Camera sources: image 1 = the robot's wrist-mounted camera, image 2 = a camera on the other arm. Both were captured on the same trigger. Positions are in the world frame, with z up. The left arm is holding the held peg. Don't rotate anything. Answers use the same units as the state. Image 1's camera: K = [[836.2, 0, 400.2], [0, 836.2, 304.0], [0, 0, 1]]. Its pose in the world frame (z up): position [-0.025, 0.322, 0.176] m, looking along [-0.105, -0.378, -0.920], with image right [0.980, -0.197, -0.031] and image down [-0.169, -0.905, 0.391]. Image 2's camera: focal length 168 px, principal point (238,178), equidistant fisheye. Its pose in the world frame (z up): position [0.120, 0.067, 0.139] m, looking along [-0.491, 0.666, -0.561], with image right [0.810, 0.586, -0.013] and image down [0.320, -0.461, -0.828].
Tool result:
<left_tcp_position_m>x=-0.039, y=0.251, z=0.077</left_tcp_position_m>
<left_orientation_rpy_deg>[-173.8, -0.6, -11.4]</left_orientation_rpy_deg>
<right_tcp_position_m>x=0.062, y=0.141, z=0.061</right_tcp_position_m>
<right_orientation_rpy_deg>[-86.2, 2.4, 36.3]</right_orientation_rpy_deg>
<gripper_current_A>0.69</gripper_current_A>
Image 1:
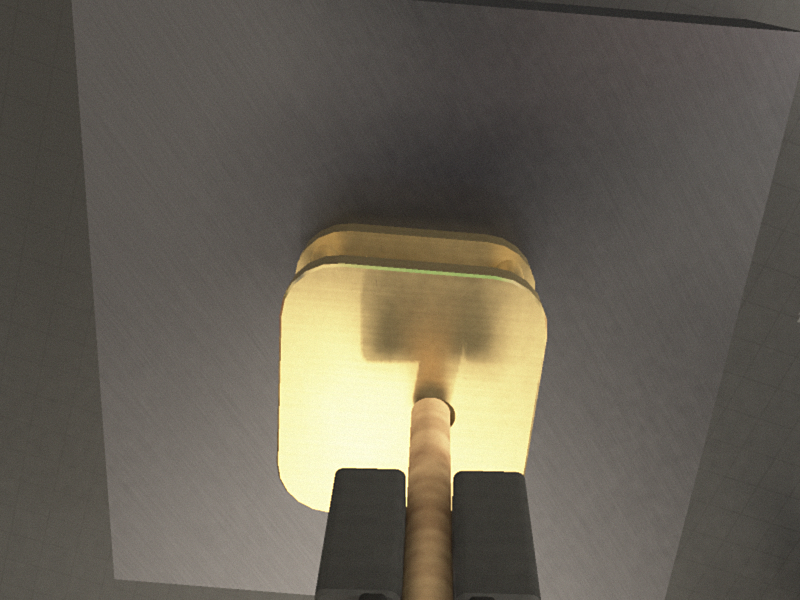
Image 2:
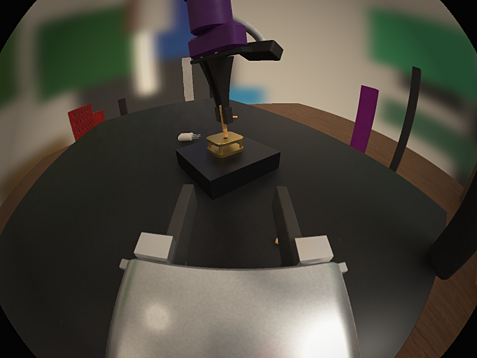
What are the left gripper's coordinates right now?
x=-0.039, y=0.251, z=0.077
